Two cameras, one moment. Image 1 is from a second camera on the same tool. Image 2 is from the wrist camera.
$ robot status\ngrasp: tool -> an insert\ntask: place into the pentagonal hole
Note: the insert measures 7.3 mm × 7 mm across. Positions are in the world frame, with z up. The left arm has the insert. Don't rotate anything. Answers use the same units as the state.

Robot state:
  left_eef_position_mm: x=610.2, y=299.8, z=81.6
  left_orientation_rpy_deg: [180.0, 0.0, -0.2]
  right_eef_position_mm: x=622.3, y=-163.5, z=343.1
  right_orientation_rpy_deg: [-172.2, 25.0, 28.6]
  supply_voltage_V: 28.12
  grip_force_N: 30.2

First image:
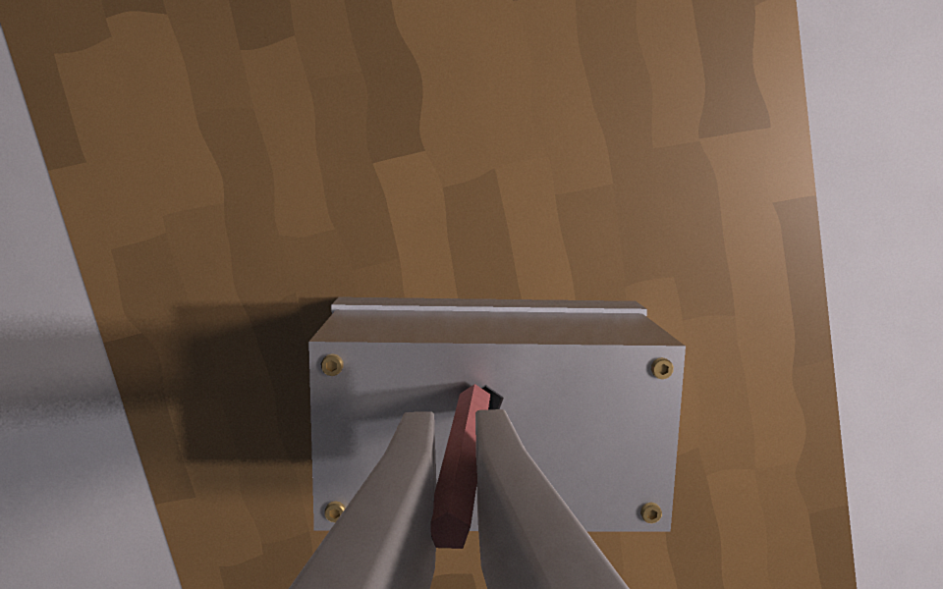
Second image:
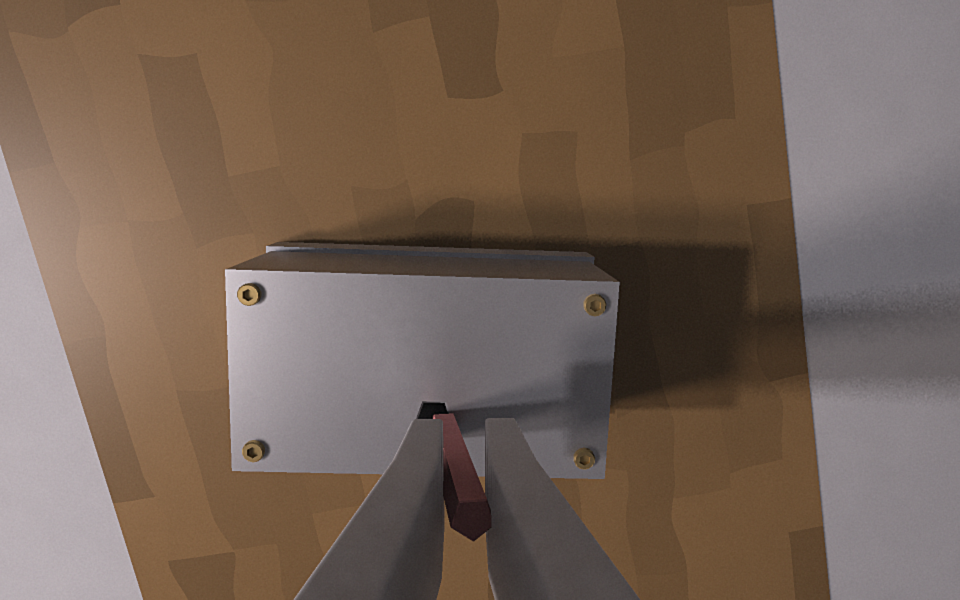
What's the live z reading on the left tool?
81.6 mm

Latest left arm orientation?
[180.0, 0.0, -0.2]

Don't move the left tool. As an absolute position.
x=610.2, y=299.8, z=81.6
